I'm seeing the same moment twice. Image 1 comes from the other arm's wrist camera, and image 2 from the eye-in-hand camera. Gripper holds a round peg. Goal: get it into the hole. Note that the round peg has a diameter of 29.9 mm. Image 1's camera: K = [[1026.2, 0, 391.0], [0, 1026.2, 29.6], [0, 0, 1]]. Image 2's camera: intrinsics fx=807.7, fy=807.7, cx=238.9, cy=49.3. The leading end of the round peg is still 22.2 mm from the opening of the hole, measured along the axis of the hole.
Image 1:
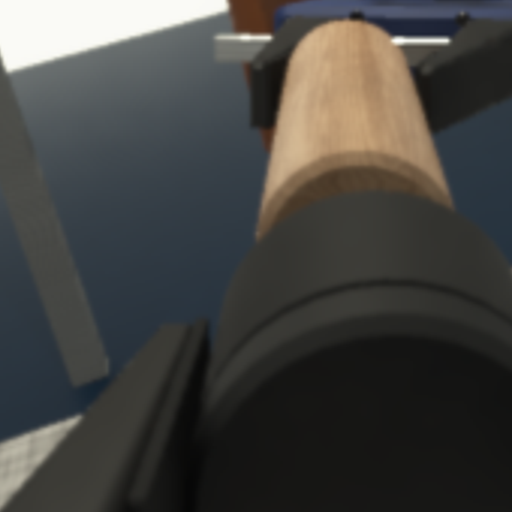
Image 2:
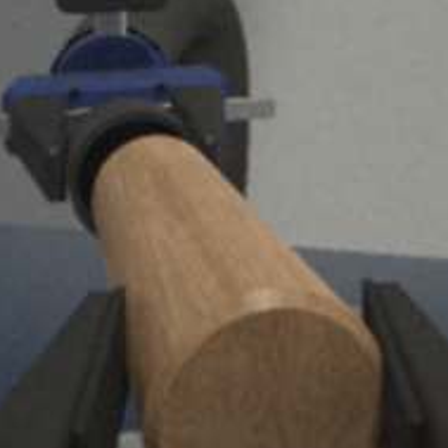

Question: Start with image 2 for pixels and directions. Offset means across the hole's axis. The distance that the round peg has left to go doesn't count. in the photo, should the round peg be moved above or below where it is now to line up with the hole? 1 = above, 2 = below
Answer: 2
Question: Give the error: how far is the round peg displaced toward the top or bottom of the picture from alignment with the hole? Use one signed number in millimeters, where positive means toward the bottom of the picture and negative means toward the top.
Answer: -1.3 mm
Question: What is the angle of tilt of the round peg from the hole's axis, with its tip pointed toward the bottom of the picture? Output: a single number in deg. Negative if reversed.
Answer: 0
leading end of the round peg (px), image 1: (359, 253)
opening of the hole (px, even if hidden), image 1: (373, 336)
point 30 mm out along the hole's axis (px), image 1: (364, 240)
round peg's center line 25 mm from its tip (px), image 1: (355, 193)
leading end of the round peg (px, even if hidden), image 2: (155, 196)
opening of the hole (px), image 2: (140, 181)
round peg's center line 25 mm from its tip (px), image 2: (170, 225)
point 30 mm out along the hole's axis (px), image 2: (155, 210)
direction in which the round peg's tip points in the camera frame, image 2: [-0.23, -0.07, 0.97]
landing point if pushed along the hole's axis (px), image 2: (143, 176)
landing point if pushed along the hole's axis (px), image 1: (365, 327)
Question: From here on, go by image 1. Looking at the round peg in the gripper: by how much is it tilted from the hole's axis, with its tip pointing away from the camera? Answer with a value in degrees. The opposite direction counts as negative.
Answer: 0
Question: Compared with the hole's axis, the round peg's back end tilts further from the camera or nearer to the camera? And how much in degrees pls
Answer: 0°
